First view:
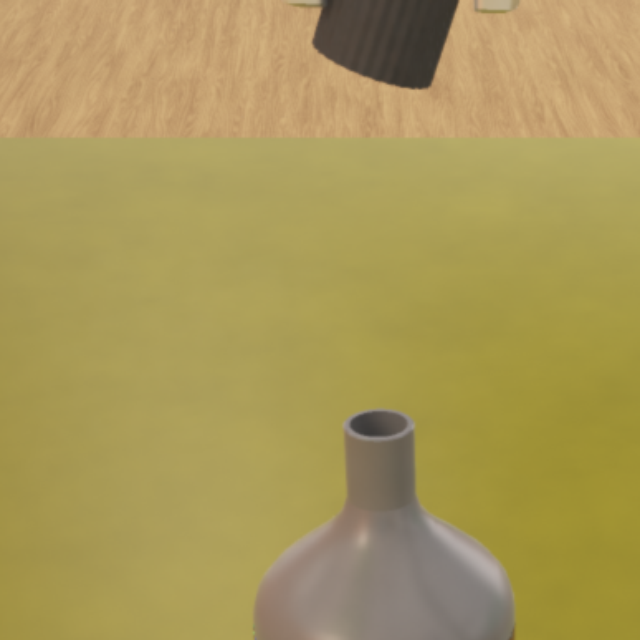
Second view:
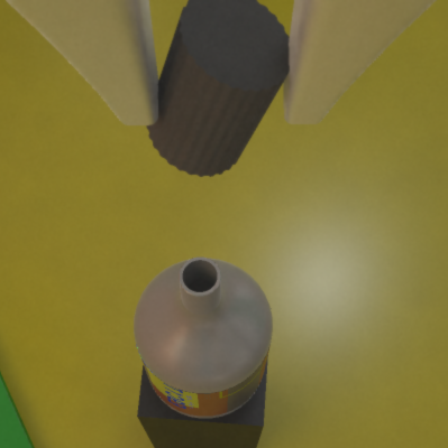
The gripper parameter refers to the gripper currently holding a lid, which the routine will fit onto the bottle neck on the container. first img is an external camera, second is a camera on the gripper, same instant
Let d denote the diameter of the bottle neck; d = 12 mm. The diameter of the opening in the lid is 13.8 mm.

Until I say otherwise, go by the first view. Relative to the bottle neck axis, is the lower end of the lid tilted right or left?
left

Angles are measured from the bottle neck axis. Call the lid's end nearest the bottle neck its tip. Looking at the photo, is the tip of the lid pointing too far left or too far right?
It's pointing too far left.

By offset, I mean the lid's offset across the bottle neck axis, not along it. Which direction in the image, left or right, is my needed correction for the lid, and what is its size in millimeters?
Left, 0.9 mm

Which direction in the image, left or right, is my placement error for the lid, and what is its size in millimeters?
Right, 0.9 mm
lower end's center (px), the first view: [372, 63]
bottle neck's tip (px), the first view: [378, 424]
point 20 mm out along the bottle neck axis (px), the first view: [374, 314]
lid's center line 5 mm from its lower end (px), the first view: [382, 31]
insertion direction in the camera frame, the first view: [-0.05, 0.87, 0.49]
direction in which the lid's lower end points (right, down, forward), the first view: [-0.37, 0.84, 0.40]
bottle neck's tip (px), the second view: [199, 276]
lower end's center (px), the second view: [195, 132]
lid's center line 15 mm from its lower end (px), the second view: [222, 73]
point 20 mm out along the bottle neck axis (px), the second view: [197, 240]
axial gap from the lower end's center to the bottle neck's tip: 61.0 mm
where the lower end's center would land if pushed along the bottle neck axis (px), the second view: [203, 276]
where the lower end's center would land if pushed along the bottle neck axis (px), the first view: [384, 424]
